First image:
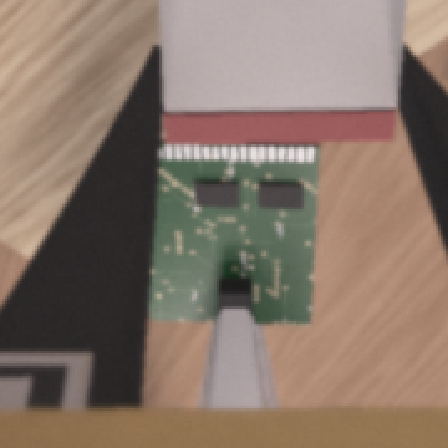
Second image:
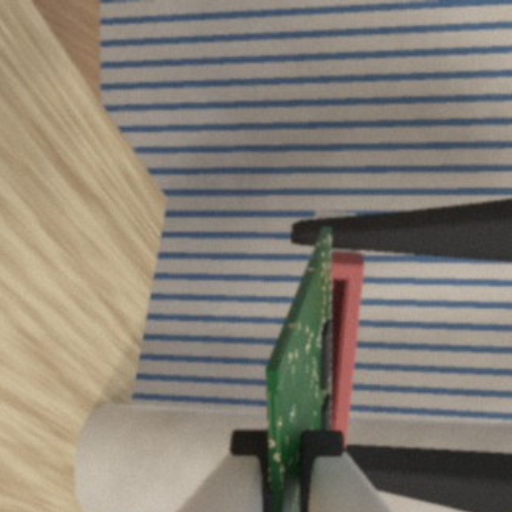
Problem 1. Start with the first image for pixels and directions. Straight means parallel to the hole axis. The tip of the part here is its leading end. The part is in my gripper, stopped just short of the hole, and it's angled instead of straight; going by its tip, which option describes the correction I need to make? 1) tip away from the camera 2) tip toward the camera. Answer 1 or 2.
1

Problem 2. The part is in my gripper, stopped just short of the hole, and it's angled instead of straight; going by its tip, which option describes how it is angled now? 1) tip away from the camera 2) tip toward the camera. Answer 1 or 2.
2

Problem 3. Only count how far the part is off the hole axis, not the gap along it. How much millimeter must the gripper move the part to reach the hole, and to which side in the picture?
11.1 mm to the right

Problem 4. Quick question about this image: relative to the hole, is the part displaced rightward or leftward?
It's displaced leftward.

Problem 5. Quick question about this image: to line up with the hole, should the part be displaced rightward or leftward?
It should be displaced rightward.

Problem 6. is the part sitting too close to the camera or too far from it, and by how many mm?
too far from the camera, 1.0 mm
